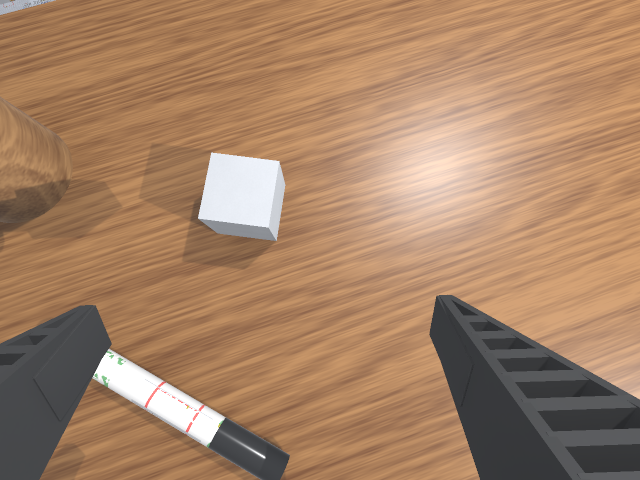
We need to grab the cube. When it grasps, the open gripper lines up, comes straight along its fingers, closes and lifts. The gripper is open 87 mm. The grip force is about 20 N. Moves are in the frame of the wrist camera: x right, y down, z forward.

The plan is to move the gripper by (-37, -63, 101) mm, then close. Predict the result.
It's held firmly, and lifts cleanly.

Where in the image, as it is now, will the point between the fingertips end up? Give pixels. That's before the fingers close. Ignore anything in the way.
(229, 164)

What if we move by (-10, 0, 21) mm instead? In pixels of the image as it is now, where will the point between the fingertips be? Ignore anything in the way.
(248, 305)

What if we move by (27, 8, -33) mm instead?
(402, 414)

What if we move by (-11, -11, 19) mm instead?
(243, 271)

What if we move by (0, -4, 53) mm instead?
(288, 280)
